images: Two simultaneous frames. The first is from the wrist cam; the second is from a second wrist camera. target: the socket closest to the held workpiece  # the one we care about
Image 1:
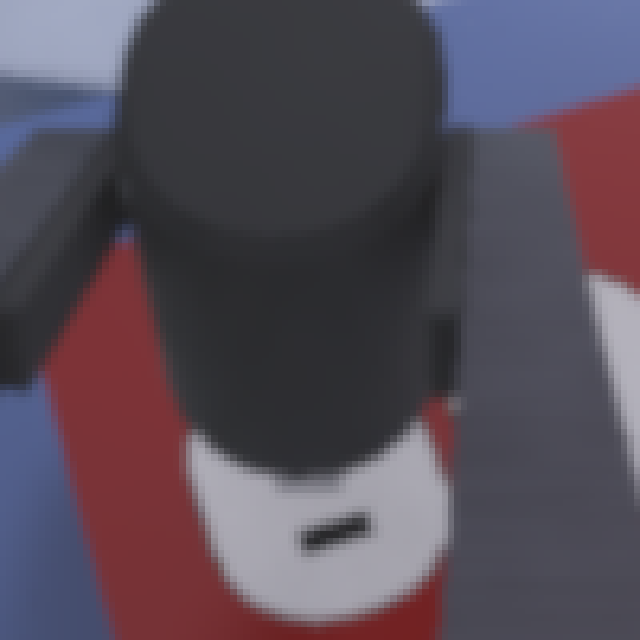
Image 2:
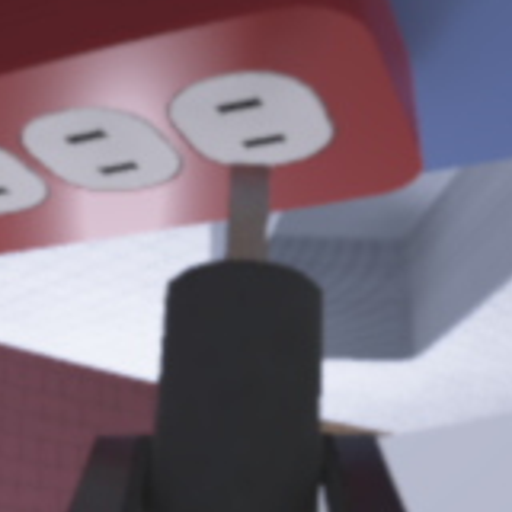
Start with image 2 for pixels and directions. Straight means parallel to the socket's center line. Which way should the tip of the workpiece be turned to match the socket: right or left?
Left

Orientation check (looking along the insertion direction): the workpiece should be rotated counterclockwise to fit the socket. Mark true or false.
True
